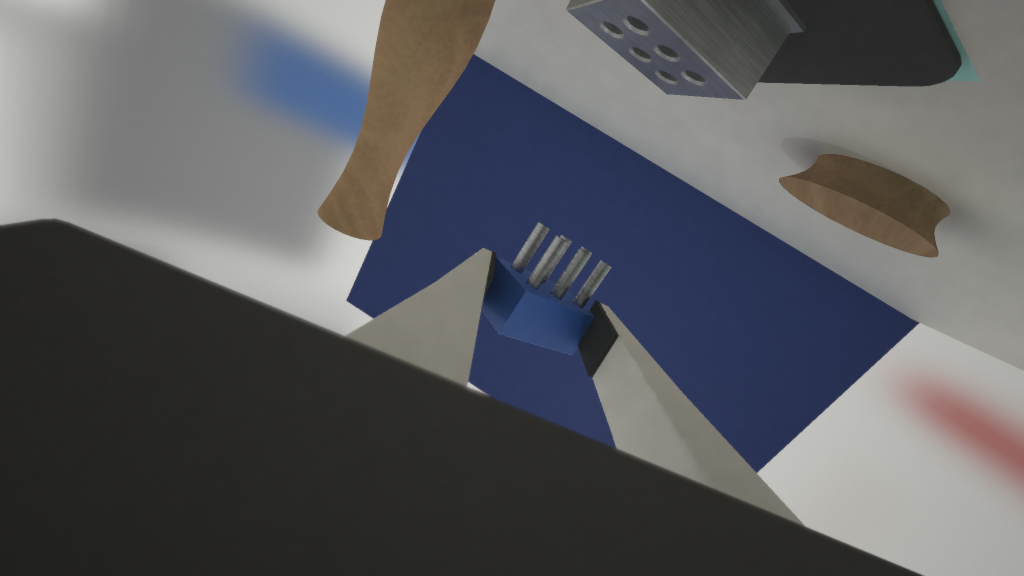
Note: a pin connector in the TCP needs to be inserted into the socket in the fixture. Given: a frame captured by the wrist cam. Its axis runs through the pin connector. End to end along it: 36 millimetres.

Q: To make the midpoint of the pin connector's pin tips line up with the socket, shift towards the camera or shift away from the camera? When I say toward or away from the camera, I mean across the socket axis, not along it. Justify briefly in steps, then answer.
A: Leading end at [575, 244], socket at [652, 54]
Gap along the axis ≈ 58.5 mm
Pushed straight in, it lands at [671, 83]
Its miss has a component of 16.8 px away from the camera
Scale that way ≈ 1.2 px/mm
Offset = 16.8 / 1.2 = 14.0 mm
Answer: Towards

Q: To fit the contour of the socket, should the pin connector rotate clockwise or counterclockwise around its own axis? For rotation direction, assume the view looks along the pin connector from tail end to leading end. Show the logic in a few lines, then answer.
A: Across its leading end, its midline runs from [549, 230] to [599, 257]
Matched to the socket, that would run from [547, 228] to [601, 260]
So it's rolled about 8° clockwise
Answer: Counterclockwise

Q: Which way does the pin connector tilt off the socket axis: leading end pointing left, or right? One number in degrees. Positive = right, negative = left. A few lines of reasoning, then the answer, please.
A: Leading end at [575, 244]
30 mm back along its center line: [530, 312]
If it were straight, that would be at [534, 314]
The difference has a component of 4.3 px left
At about 2.68 px/mm, that's 4.3 / 2.68 = 1.6 mm
Its tail end leans asin(1.6 / 30) = 3° that way, so its leading end points right
Answer: 3

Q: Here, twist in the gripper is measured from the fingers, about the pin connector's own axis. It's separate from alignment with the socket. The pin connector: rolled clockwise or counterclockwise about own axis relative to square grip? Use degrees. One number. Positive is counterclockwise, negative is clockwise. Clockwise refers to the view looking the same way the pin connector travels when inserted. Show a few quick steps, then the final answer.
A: Across its leading end, its midline runs from [549, 230] to [599, 257]
Square in the fingers, that would run from [543, 224] to [607, 264]
So it's rolled about 29° clockwise
Answer: -29

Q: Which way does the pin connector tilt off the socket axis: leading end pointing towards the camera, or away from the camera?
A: Away
